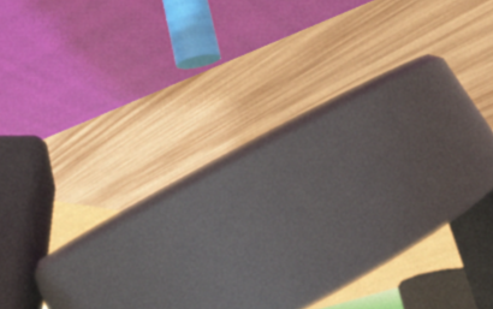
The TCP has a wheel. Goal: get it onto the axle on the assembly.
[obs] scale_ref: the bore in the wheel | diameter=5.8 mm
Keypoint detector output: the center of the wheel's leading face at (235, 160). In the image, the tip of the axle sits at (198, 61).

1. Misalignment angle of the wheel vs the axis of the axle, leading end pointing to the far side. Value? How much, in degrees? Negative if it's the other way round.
-3.7
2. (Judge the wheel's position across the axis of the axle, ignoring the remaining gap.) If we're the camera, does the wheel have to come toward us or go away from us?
away from us
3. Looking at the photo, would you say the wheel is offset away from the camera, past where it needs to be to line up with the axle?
No
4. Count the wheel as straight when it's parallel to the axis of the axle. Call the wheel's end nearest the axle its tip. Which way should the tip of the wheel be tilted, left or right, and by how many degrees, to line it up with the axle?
Right, 15.9 degrees
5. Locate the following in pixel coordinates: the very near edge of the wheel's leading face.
(241, 144)
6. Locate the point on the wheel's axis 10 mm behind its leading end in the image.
(287, 257)
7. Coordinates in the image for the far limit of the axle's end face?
(200, 67)
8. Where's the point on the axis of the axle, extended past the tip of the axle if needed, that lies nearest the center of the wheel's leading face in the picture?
(221, 166)
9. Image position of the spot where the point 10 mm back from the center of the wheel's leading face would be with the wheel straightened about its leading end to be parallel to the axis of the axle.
(259, 268)
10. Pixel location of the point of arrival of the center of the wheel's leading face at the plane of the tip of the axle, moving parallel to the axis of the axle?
(211, 53)
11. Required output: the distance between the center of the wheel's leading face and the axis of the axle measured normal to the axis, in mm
3 mm
